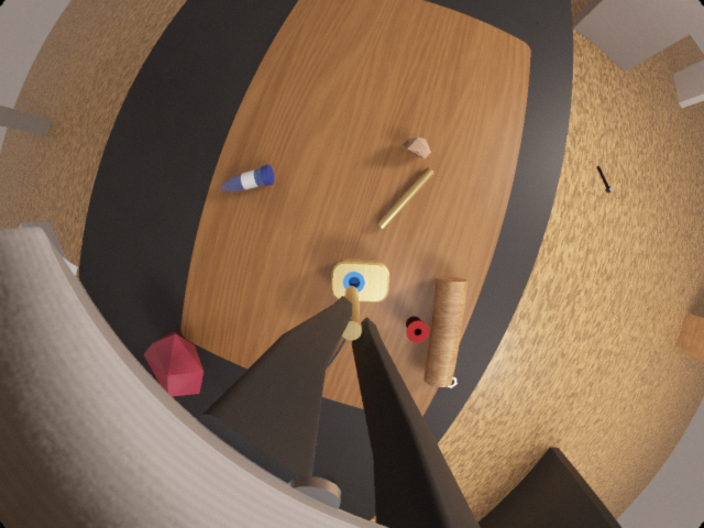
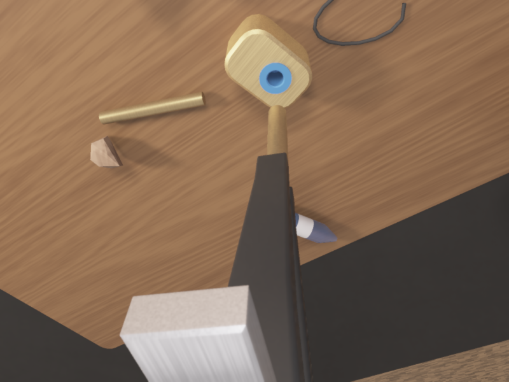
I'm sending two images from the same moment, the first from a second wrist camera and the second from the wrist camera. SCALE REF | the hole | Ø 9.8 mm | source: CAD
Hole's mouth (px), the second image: (275, 79)
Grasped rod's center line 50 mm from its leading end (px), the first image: (351, 313)
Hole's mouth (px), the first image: (353, 282)
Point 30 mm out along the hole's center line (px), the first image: (352, 289)
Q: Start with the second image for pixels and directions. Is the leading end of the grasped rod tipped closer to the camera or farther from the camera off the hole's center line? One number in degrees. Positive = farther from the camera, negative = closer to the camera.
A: 3
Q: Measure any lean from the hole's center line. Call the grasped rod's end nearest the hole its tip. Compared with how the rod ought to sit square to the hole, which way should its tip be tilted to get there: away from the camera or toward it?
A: Toward it
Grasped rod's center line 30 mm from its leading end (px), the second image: (277, 142)
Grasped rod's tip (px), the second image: (277, 113)
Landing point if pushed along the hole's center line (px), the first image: (353, 282)
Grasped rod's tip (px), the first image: (351, 292)
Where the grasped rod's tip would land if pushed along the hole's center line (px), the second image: (275, 79)
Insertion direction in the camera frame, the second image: [0.02, -0.63, 0.77]
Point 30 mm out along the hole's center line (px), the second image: (276, 102)
